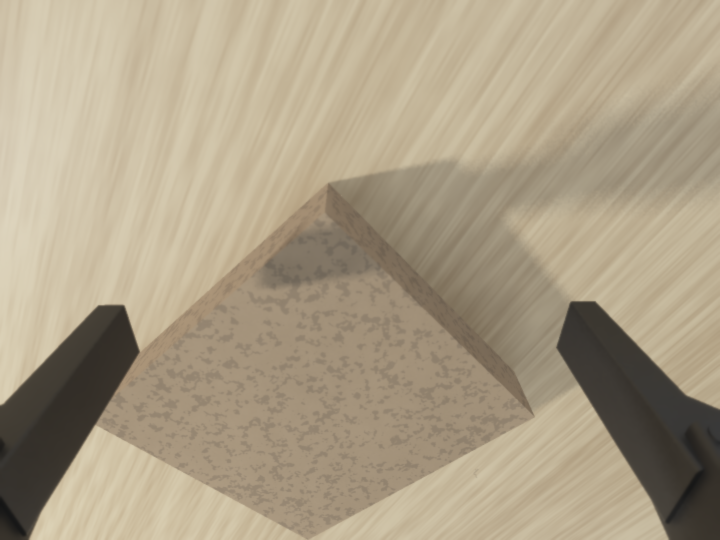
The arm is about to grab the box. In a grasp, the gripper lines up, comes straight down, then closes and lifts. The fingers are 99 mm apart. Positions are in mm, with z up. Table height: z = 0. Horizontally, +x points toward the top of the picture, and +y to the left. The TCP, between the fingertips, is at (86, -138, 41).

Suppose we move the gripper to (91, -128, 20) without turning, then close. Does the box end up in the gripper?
No

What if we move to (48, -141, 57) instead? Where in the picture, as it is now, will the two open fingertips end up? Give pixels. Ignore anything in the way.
(154, 496) and (562, 488)

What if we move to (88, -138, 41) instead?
(130, 322) and (564, 319)

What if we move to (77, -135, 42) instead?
(127, 363) and (542, 359)

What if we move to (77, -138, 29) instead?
(160, 329) and (536, 326)
